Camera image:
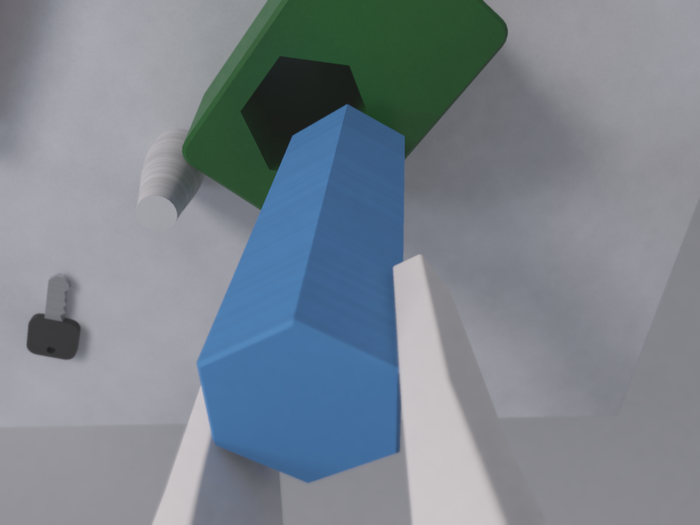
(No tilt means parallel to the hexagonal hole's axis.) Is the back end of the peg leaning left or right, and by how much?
Left, 10°
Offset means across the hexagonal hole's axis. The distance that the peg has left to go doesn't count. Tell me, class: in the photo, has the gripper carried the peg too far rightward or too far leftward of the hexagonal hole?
It has carried it too far rightward.
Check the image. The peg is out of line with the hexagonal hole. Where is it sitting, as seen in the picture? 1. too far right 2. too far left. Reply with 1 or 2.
1
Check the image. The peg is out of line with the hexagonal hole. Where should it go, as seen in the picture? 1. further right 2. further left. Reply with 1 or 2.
2
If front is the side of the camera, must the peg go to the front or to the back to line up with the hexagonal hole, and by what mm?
To the front, 14.0 mm.
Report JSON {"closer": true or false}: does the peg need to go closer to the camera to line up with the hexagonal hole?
{"closer": true}
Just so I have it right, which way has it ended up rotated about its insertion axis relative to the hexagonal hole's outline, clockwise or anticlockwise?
Clockwise
